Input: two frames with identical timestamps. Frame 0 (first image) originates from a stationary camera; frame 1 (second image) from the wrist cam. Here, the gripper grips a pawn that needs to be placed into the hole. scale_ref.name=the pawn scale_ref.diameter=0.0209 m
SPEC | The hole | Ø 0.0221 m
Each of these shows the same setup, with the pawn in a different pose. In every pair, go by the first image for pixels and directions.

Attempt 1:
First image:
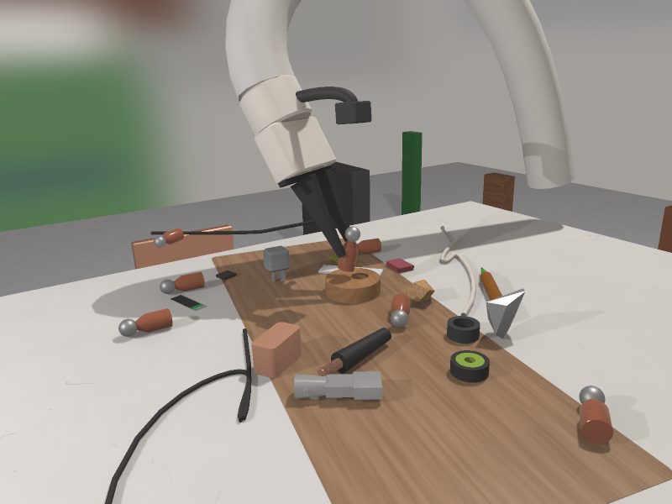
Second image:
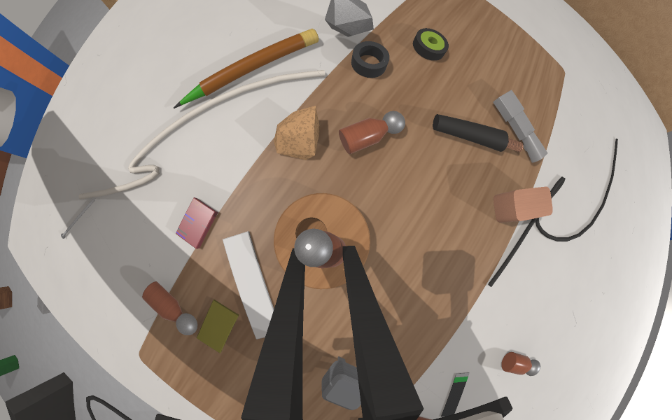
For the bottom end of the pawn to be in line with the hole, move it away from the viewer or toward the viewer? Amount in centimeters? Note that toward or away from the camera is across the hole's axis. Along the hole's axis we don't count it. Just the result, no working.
0.50 cm away
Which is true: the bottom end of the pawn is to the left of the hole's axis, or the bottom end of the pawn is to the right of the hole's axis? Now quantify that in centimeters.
1.69 cm left
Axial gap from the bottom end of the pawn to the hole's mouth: 1.12 cm

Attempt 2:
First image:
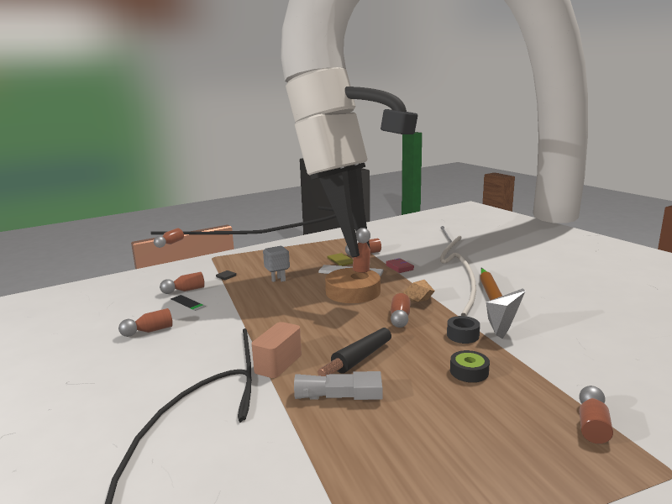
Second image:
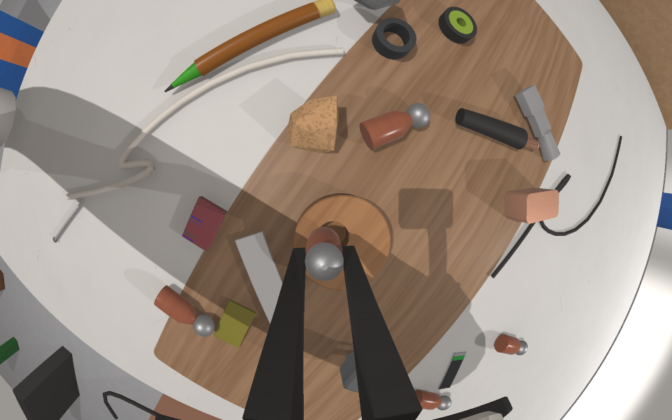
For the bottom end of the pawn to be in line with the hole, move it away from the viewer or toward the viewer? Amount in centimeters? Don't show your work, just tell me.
0.66 cm toward
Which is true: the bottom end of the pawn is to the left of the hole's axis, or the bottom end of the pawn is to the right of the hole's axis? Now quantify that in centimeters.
0.18 cm right
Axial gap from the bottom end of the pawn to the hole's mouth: 0.56 cm

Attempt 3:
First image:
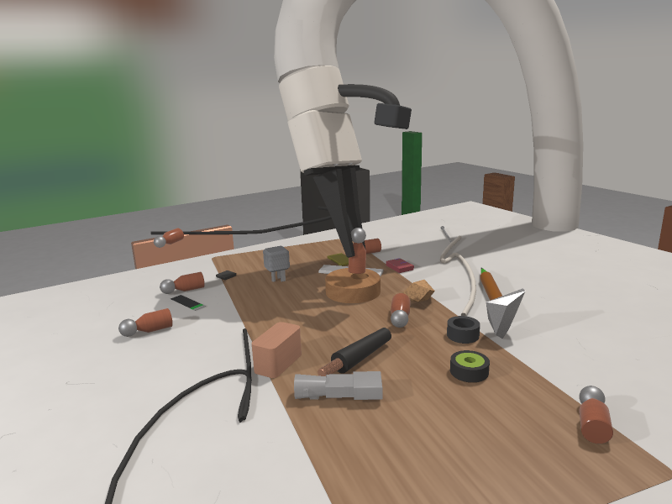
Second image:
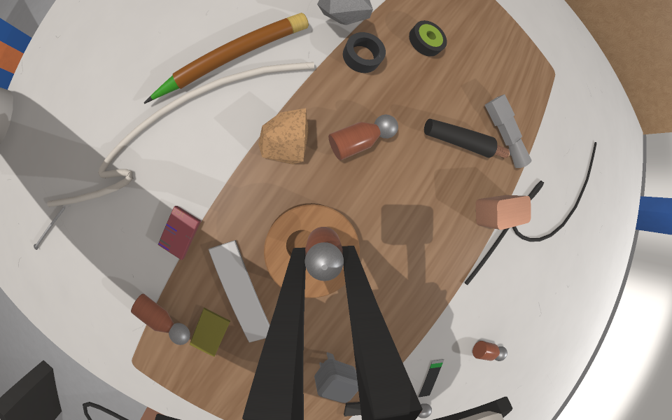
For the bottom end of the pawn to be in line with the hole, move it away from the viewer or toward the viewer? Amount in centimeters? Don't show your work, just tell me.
1.35 cm away
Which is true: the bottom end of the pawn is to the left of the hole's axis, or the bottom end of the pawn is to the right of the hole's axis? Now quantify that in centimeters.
0.34 cm left
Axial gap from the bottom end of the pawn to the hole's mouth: 1.11 cm

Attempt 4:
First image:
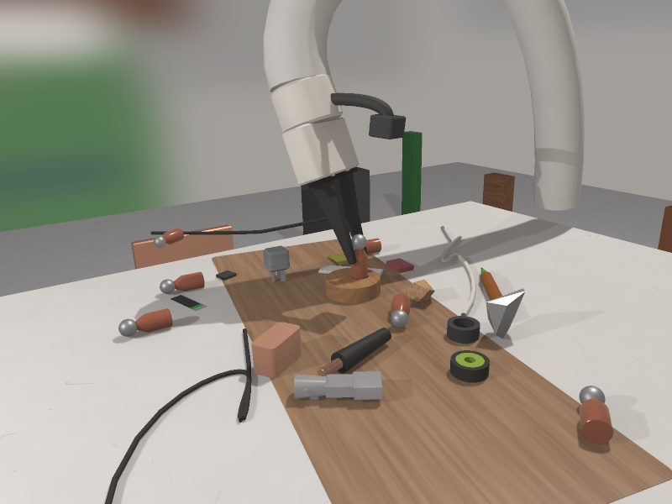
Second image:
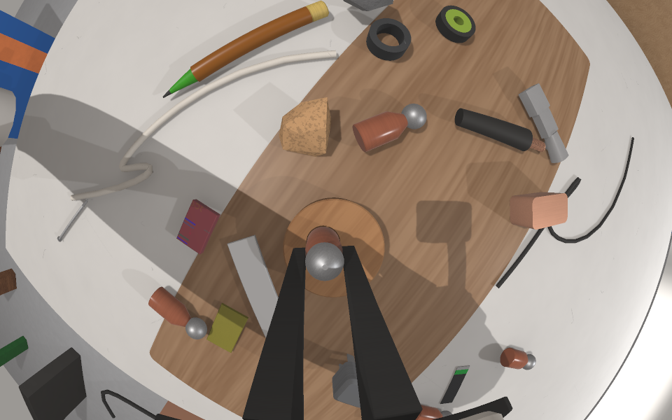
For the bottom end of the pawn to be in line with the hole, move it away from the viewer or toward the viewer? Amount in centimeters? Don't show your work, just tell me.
0.01 cm toward
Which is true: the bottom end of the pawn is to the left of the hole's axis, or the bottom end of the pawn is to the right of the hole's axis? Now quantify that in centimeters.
0.00 cm
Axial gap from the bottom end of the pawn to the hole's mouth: 0.02 cm

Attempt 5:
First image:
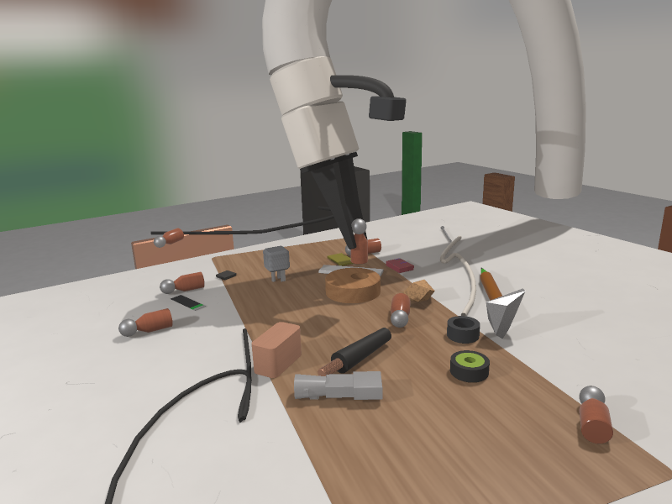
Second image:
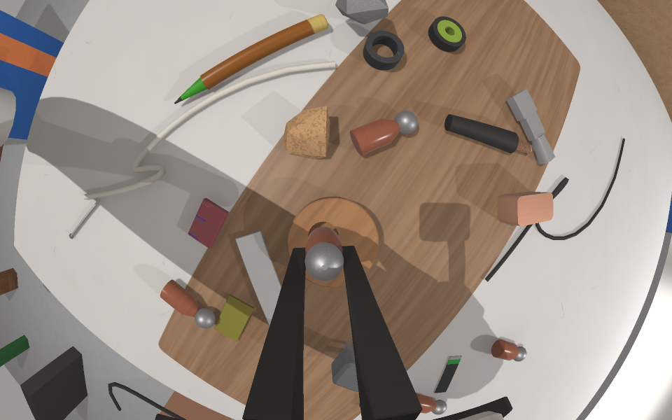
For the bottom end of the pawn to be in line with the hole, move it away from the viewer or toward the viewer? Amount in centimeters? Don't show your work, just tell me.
0.00 cm
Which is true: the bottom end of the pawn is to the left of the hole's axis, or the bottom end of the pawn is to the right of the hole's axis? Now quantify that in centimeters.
0.00 cm
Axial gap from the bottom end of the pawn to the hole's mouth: 1.93 cm

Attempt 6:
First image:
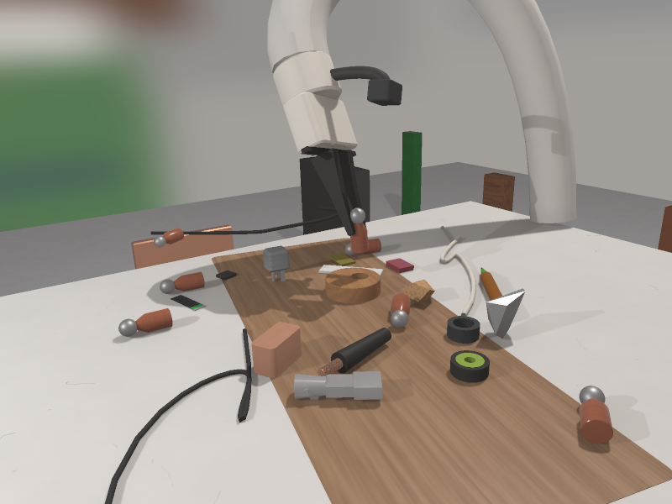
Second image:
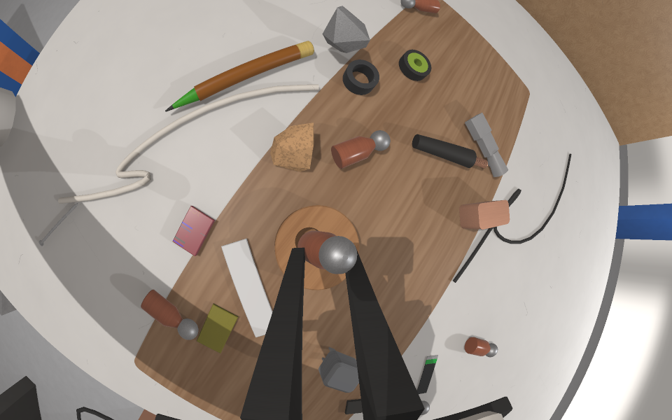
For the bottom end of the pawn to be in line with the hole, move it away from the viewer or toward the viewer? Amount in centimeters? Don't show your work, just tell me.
0.19 cm toward
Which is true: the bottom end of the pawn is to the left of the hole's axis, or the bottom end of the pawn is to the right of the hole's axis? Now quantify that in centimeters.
0.09 cm right
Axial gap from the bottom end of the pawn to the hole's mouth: 3.38 cm
